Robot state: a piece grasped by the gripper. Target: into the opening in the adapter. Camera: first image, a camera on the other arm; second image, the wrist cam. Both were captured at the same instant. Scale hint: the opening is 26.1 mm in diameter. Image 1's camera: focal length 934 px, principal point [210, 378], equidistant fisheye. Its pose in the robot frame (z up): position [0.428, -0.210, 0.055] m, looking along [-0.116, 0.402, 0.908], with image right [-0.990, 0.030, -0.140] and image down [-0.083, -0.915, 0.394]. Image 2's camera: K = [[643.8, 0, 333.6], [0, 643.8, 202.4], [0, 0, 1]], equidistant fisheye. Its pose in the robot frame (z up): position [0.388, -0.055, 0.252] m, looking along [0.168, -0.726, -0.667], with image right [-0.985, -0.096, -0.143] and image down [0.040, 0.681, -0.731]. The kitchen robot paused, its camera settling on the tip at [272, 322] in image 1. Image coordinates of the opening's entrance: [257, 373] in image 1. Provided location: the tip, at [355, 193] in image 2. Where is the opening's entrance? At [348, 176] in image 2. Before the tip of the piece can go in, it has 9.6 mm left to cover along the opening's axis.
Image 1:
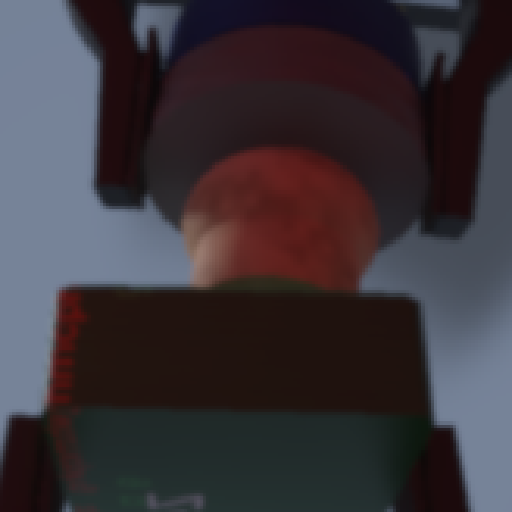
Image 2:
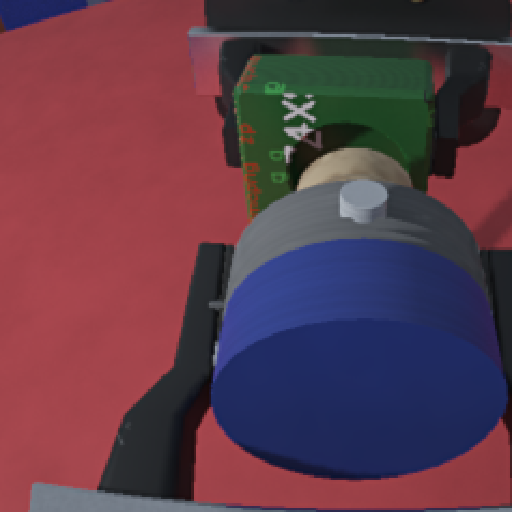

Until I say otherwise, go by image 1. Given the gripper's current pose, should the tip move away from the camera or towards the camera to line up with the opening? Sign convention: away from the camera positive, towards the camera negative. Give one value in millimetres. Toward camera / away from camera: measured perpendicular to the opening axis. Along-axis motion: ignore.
-2.8
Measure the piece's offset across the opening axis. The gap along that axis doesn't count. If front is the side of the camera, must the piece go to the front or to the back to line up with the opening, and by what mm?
To the front, 2.8 mm.
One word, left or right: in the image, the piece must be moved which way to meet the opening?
left
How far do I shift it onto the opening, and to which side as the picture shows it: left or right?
2.0 mm to the left
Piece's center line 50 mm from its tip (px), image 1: [294, 71]
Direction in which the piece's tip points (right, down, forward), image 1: [-0.11, 0.88, -0.47]
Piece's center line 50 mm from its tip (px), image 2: [359, 404]
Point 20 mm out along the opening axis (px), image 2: [339, 236]
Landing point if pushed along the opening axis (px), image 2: [358, 166]
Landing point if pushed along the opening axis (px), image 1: [273, 384]
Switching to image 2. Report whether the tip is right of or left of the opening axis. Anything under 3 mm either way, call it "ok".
ok
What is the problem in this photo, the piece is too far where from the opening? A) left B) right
B
